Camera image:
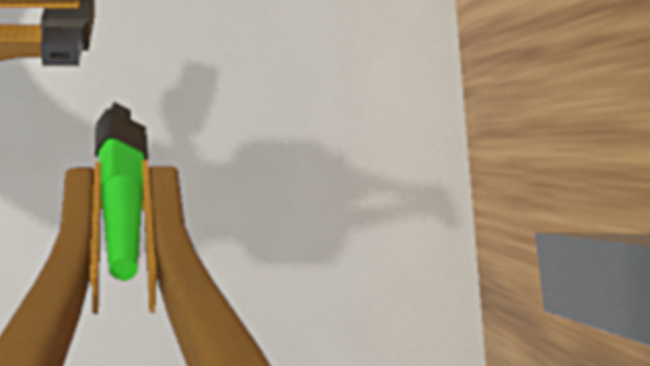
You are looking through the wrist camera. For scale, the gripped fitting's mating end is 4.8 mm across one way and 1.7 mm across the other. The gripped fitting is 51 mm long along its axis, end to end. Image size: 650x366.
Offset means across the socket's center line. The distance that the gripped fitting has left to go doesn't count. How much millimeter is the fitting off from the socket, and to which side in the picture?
16.5 mm to the right
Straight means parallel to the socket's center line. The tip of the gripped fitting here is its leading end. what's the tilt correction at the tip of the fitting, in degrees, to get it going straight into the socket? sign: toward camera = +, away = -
+5°
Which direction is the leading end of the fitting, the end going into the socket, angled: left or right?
left
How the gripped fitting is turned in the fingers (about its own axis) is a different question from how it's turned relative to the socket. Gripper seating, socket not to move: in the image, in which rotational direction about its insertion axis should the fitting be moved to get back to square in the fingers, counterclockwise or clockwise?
Counterclockwise
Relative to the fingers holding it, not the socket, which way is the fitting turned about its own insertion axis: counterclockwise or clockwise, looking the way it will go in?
Clockwise
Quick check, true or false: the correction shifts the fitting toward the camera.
False
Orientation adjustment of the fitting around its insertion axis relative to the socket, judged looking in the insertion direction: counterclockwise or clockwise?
counterclockwise
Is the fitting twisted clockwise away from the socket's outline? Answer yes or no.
Yes
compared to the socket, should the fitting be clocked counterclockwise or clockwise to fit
counterclockwise
